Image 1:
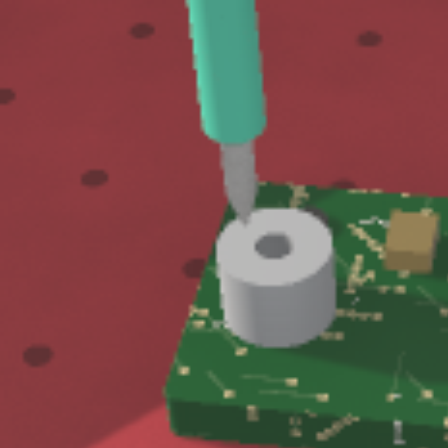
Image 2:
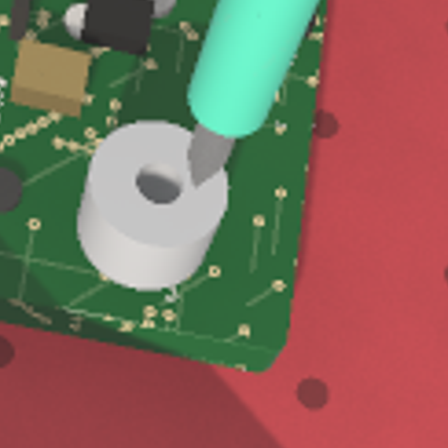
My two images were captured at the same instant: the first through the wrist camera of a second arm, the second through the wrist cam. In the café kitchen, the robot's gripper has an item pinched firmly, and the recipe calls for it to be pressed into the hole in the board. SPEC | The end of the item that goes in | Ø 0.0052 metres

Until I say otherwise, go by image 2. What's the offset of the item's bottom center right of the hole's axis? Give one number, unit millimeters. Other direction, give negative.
4.7
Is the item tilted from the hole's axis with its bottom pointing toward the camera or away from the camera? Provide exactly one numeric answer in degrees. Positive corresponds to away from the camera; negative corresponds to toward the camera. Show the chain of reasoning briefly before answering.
If it were straight, the item would be seen about 31° from end-on
It's seen about 31° from end-on
Its back end leans 31 - 31 = 0°
Answer: 0
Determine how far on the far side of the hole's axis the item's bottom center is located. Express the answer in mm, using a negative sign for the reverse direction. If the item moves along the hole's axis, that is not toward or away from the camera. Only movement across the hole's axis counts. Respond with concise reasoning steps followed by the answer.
Image 2: bottom at (195, 184), hole at (159, 183)
Image 1: bottom at (245, 225), hole at (274, 245)
Let g be the gap along the axis, d the offset away from image 2's camera, and s the offset to the right in image 2
s ≈ 4.7 mm
In image 2 it looks 1.5 mm out along the axis: 0.5 g + 0.86 d - 0.02 s = 1.5
In image 1 it looks 3.9 mm out along the axis: 0.75 g - 0.28 d - 0.6 s = 3.9
Solving: g = 7.9 mm, d = -2.8 mm
Answer: -2.8
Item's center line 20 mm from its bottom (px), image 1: (235, 132)
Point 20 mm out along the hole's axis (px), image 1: (265, 155)
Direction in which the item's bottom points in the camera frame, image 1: [0.02, 0.71, 0.70]
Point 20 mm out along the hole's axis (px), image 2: (184, 109)
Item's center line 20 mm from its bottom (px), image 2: (225, 107)
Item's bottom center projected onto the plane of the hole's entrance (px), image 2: (185, 211)
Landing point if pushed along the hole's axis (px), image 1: (249, 260)
